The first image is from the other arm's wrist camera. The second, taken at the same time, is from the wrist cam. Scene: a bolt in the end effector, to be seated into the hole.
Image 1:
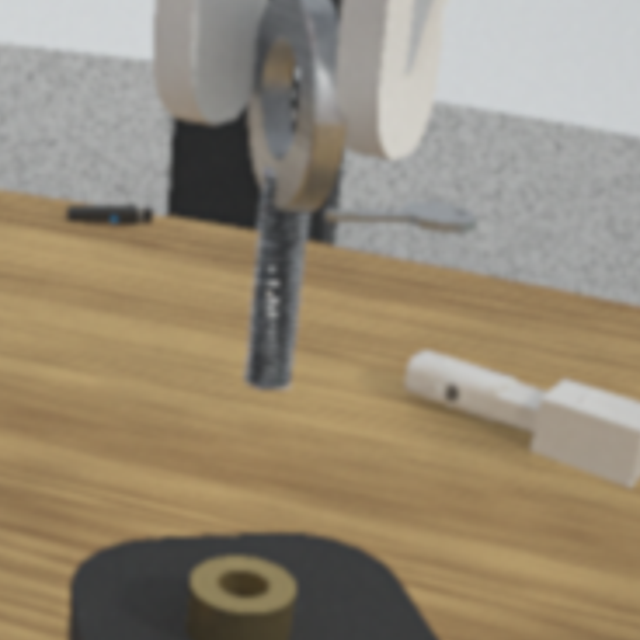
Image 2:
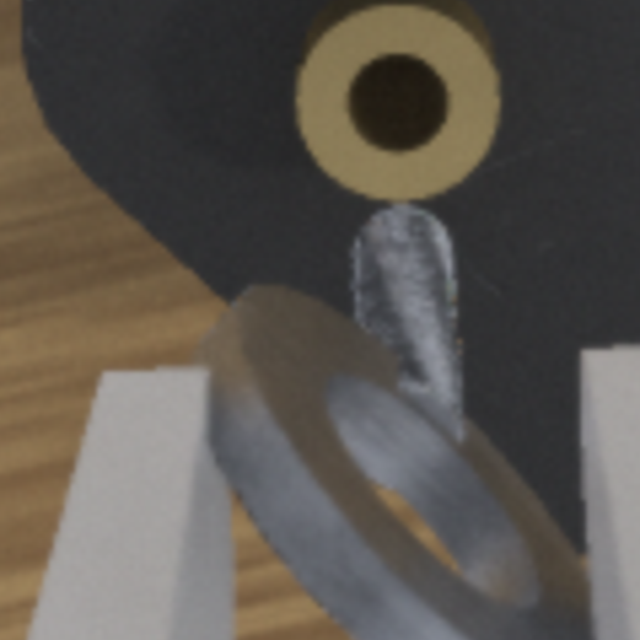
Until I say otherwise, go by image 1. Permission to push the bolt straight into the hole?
Yes. It's lined up and straight, so guide it straight in.
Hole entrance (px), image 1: (243, 583)
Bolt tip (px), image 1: (267, 382)
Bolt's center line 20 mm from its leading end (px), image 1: (286, 191)
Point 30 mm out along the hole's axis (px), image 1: (272, 326)
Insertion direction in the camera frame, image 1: [-0.04, 0.91, 0.41]
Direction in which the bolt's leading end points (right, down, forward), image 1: [-0.04, 0.91, 0.41]
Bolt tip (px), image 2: (403, 252)
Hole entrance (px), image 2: (397, 103)
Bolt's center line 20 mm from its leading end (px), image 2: (405, 419)
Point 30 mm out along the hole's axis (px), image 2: (402, 298)
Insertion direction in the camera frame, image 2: [0.02, -0.12, 0.99]
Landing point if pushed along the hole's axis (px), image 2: (399, 103)
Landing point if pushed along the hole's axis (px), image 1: (244, 584)
